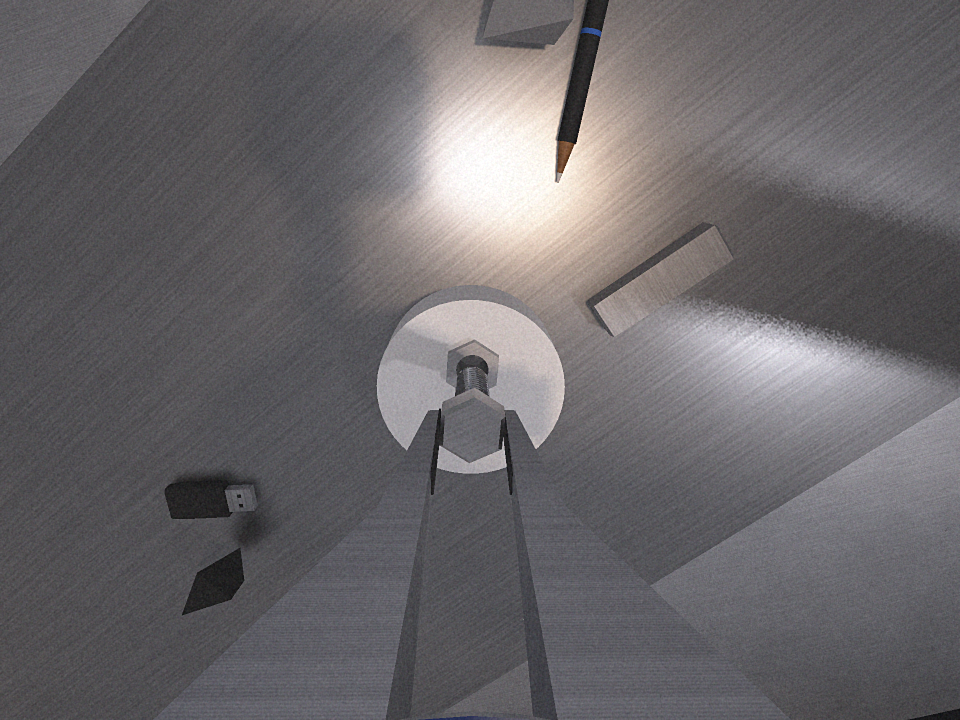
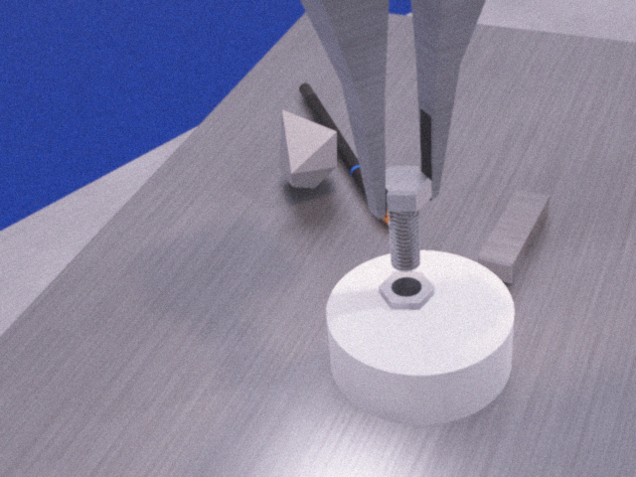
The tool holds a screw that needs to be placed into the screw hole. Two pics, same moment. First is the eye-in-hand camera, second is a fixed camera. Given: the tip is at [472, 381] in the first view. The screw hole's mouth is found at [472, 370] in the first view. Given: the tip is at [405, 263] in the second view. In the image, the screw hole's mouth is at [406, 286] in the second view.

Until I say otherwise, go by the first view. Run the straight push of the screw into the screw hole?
Yes. It's lined up and straight, so push it straight in.
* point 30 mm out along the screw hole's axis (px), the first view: [472, 402]
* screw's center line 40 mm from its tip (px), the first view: [471, 431]
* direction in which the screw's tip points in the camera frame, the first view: [-0.01, -0.33, 0.94]
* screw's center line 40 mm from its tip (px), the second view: [402, 180]
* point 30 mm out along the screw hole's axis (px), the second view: [404, 227]
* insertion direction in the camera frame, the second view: [0.07, 0.79, 0.61]
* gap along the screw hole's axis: 11.9 mm
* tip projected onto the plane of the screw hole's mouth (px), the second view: [406, 286]
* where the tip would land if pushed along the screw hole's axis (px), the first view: [472, 369]
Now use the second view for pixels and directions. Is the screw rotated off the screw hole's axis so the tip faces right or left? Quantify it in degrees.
0°
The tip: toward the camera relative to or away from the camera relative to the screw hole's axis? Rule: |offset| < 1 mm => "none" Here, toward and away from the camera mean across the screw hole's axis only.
none
